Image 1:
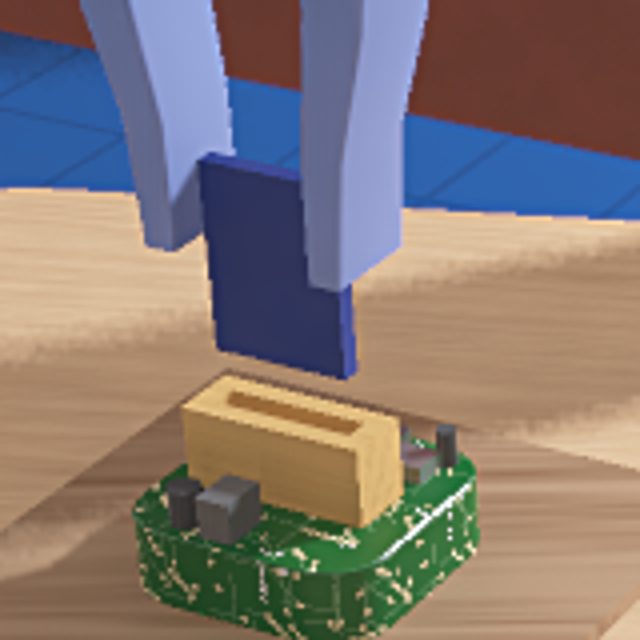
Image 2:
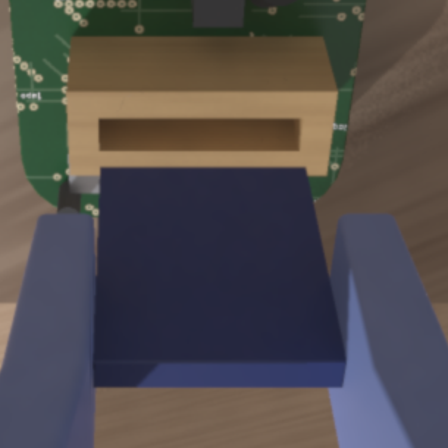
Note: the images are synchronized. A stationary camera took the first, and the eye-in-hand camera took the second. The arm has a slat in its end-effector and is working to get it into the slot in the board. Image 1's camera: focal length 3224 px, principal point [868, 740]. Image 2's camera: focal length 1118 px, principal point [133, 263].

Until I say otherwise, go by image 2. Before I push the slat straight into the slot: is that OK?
Yes. It's lined up and straight, so push it straight in.

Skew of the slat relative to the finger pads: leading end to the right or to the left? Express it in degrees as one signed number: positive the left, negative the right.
0

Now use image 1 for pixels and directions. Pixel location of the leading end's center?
[286, 361]

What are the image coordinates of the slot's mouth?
[289, 412]

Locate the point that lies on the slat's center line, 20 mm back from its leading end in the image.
[277, 261]

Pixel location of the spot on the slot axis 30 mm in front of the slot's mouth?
[276, 263]

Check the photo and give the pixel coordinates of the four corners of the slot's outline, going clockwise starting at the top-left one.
[214, 402], [231, 389], [365, 423], [349, 435]

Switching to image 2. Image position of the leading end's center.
[202, 178]

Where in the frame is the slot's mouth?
[200, 134]

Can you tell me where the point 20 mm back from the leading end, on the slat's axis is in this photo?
[210, 272]

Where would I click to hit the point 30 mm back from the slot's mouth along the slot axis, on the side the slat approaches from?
[211, 268]

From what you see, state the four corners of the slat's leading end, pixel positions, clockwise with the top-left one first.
[100, 165], [305, 165], [302, 190], [100, 191]

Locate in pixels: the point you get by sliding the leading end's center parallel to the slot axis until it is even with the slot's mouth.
[198, 136]

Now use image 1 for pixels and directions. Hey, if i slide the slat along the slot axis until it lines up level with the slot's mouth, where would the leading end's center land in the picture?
[291, 412]

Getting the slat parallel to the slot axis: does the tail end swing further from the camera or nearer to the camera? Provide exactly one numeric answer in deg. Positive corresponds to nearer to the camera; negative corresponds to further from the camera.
0

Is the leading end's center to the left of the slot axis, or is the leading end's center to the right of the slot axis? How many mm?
0 mm
